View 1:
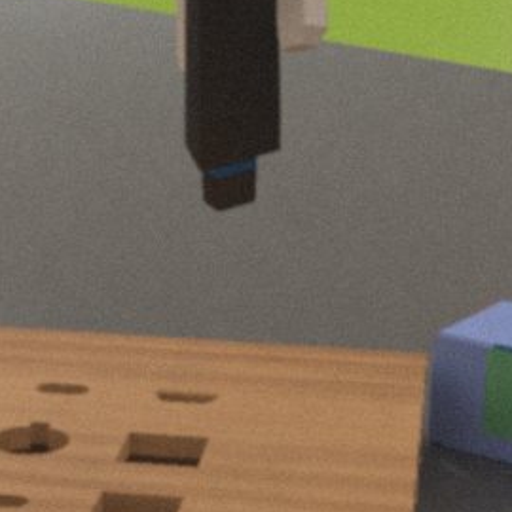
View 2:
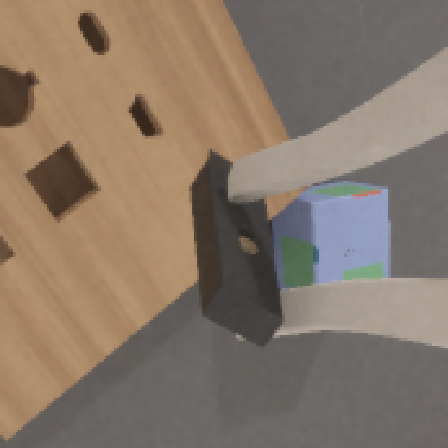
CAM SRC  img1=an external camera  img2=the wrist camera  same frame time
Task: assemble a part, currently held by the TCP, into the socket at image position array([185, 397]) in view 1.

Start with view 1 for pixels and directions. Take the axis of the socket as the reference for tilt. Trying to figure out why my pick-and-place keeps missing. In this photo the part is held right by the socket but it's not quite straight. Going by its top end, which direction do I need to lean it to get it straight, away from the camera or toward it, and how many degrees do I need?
Away from the camera, 31°
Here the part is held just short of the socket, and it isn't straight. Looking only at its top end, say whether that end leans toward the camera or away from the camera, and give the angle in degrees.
Toward the camera, 31°
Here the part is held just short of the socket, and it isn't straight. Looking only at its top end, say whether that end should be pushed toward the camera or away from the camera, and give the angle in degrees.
Away from the camera, 31°
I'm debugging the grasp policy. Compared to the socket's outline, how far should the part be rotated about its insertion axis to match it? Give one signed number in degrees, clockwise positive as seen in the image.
29°
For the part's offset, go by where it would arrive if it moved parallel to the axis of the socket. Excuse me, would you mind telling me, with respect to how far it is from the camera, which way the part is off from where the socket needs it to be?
Too near the camera
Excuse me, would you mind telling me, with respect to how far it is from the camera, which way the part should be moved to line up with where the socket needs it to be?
Farther from the camera
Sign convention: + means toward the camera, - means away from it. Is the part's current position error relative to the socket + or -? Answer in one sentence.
The error is +.
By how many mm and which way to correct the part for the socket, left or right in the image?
6 mm left
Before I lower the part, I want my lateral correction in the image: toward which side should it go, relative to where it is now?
The left.
